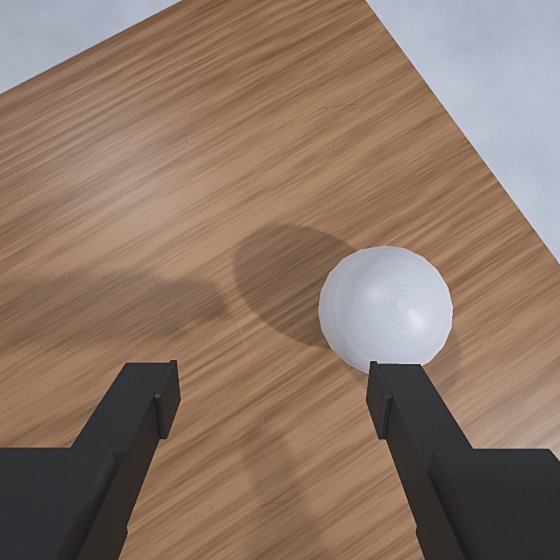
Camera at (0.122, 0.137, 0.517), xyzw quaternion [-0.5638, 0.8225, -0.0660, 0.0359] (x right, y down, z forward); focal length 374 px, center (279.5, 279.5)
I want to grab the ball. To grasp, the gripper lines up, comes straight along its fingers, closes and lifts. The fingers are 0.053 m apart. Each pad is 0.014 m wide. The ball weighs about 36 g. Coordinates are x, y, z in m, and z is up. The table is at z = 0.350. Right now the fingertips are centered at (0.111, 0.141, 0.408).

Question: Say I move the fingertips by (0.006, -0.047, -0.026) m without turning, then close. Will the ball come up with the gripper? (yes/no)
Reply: yes

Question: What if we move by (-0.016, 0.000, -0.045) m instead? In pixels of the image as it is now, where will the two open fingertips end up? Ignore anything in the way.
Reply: (221, 406) and (355, 406)

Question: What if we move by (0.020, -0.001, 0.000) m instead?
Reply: (161, 310) and (344, 311)
